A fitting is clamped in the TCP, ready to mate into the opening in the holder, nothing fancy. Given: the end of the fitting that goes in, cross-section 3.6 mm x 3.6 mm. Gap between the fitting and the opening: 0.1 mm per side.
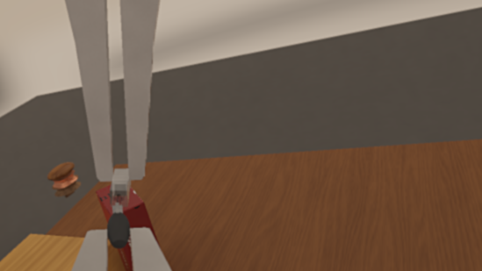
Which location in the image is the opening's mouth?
(118, 198)

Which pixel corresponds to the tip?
(117, 206)

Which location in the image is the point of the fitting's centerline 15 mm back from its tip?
(118, 224)

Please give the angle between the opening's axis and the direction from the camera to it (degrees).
25.8

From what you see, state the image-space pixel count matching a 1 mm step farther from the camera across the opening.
2.4

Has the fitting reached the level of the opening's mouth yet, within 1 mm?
no

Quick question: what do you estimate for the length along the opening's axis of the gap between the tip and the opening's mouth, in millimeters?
7

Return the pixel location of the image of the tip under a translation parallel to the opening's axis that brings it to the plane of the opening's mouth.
(118, 198)

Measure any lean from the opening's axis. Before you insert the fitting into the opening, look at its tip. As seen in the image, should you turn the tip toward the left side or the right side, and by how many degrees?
The right side, 5.1 degrees

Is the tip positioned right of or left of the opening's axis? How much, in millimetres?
0 mm

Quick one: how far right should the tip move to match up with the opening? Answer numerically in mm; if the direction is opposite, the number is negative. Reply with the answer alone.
0

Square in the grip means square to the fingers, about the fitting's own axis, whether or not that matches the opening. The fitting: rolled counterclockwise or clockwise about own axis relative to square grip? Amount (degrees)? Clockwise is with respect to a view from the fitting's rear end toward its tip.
Unclear from this view: probably between 1.0° clockwise and 27.0° counterclockwise. I'd look again from closer, or from another side.

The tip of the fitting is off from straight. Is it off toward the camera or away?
away

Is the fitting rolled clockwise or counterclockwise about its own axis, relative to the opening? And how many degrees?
Unclear from this view: somewhere between 2.0° clockwise and 25.0° counterclockwise. A closer look or another angle would help.

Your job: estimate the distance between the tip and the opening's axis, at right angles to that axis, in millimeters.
0
